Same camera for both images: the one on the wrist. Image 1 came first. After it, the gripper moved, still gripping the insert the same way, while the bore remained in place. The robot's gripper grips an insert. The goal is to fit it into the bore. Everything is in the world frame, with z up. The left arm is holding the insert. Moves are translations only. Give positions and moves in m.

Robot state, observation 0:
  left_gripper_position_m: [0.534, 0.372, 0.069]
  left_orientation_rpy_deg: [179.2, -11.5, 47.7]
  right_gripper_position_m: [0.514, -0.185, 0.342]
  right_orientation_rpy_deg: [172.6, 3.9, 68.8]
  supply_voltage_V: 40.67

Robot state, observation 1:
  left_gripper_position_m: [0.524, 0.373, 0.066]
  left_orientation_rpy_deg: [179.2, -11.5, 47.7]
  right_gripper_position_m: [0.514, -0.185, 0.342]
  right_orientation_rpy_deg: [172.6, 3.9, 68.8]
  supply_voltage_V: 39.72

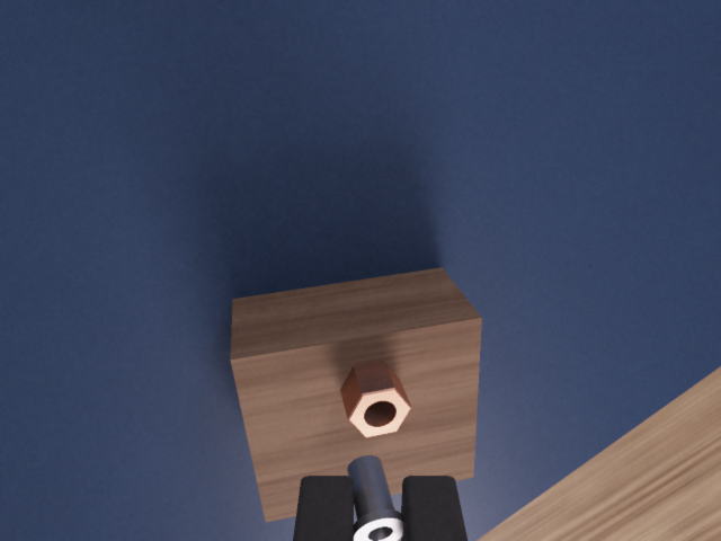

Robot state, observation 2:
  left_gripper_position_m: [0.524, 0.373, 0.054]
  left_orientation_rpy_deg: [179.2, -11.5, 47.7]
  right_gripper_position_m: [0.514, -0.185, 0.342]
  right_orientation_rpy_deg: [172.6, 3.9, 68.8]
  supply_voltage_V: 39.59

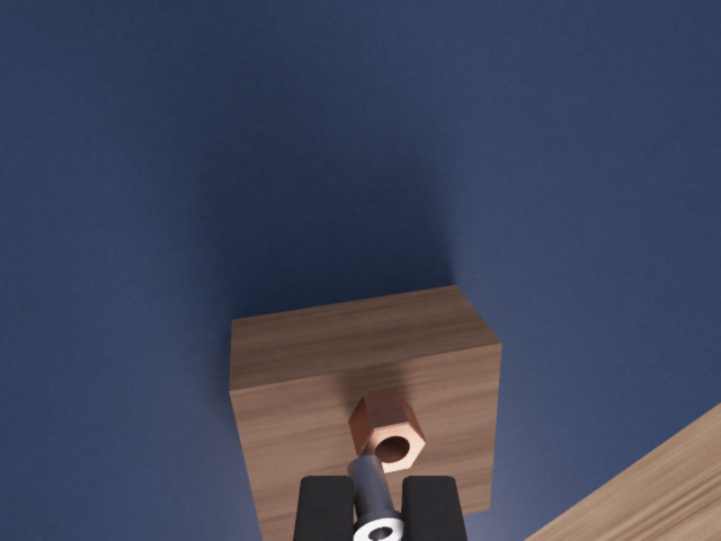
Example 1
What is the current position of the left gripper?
[0.524, 0.373, 0.054]

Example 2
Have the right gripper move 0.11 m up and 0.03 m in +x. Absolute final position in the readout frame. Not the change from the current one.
[0.544, -0.185, 0.452]
